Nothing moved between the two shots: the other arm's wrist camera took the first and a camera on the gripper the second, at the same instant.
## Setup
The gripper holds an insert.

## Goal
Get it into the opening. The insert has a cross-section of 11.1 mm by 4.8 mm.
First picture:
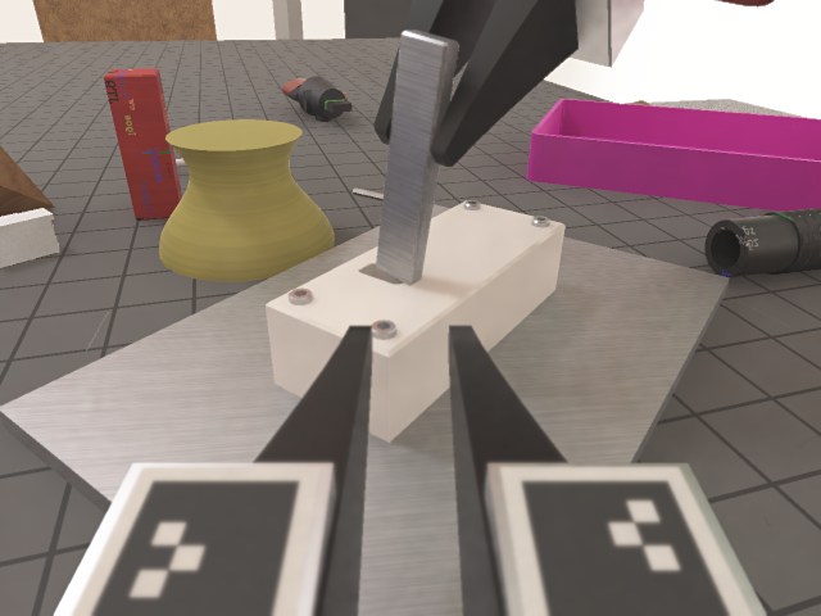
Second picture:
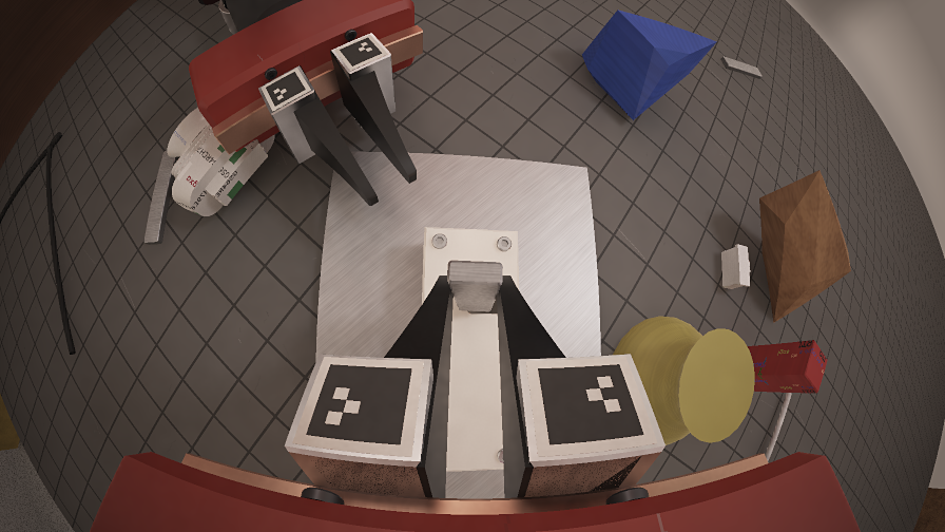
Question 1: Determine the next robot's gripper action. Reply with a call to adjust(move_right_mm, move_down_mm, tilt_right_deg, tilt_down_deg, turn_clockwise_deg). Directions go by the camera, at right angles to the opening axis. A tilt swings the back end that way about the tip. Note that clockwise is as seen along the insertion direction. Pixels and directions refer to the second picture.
adjust(3.8, -0.1, 8, 0, -2)
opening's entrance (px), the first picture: [385, 273]
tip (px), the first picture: [398, 274]
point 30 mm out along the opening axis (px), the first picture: [384, 147]
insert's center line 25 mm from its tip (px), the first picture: [411, 174]
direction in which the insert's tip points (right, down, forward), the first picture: [-0.13, 0.82, 0.56]
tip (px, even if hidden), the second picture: [475, 304]
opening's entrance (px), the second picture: [485, 304]
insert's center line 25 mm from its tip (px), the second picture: [475, 293]
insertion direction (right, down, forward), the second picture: [-0.14, 0.22, 0.97]
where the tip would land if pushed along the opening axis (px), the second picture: [474, 304]
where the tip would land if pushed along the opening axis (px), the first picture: [398, 277]
